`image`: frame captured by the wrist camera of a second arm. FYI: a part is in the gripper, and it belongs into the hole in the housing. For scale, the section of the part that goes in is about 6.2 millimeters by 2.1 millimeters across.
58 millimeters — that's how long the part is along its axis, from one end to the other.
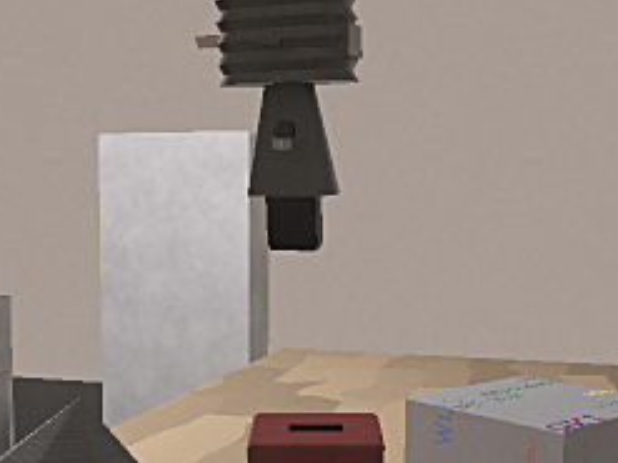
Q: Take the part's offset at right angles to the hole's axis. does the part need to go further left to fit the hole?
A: no
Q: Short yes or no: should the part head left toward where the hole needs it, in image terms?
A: No
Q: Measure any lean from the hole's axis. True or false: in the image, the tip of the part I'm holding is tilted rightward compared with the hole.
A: True
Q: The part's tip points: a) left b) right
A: b
